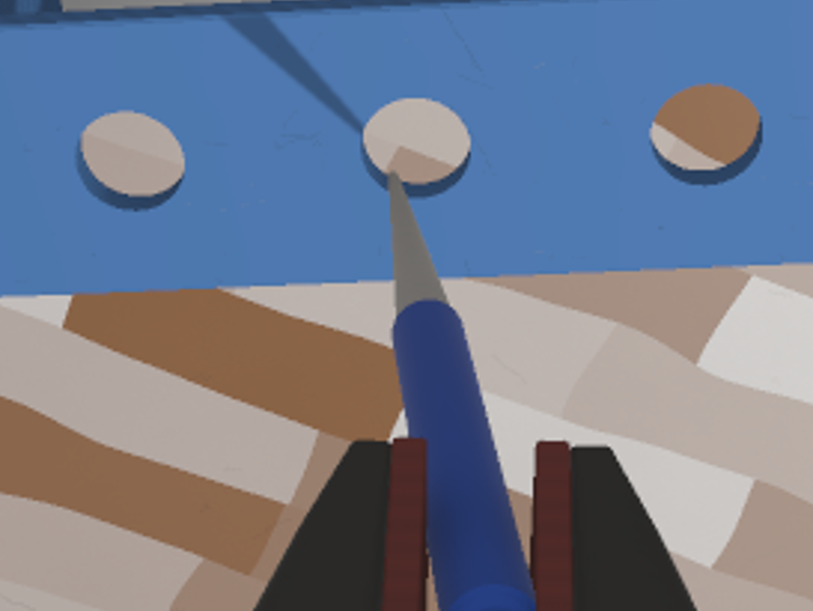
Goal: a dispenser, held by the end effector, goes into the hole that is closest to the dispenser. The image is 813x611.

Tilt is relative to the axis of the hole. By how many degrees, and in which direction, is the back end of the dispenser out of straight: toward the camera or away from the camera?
10.2°, toward the camera
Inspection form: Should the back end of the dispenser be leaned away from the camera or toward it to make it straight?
The back end should be leaned 10.2° away from the camera.
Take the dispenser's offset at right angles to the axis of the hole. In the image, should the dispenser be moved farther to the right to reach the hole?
Yes
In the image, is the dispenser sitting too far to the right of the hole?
No
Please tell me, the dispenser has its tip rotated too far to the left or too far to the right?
Too far to the left.
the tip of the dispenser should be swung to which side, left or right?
right
